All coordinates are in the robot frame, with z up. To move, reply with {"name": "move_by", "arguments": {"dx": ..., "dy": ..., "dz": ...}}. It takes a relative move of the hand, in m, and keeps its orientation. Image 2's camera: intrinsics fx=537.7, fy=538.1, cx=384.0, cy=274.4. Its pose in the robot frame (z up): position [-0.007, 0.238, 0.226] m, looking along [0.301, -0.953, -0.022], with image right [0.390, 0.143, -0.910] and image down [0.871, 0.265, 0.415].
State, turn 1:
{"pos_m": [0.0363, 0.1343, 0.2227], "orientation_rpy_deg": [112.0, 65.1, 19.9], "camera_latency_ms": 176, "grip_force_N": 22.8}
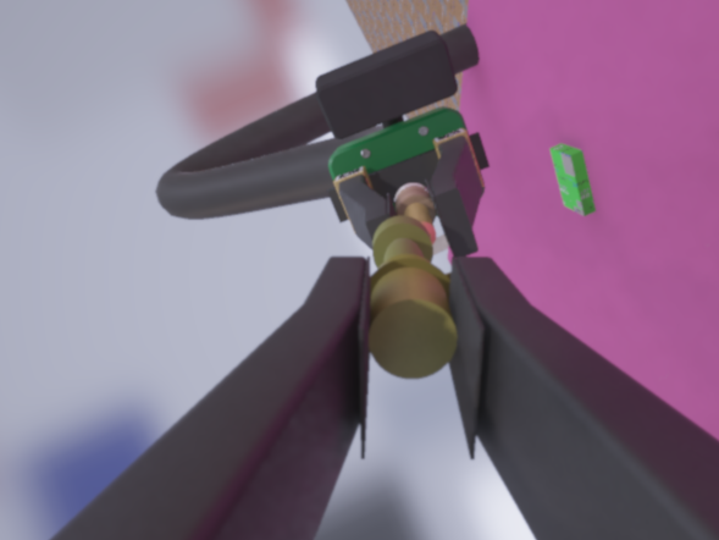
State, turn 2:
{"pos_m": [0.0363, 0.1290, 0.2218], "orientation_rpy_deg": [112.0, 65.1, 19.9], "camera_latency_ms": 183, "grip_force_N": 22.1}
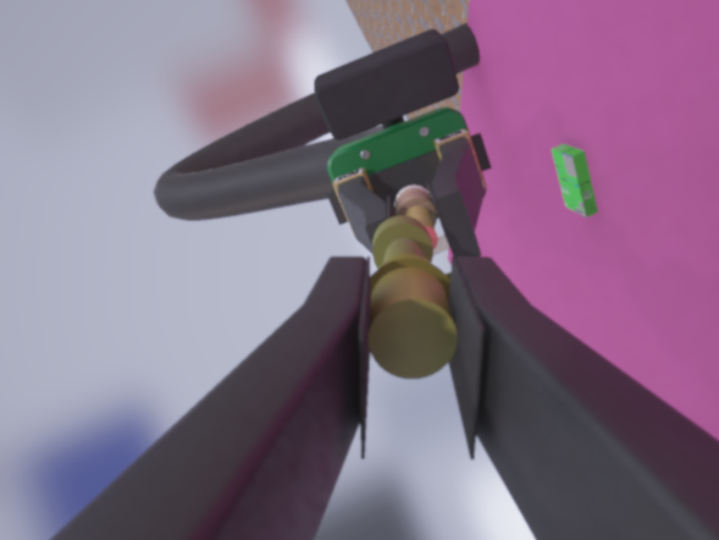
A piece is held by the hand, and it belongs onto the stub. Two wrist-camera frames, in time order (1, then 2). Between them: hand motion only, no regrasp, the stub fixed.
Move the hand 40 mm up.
{"name": "move_by", "arguments": {"dx": 0.0000, "dy": 0.0000, "dz": 0.0400}}
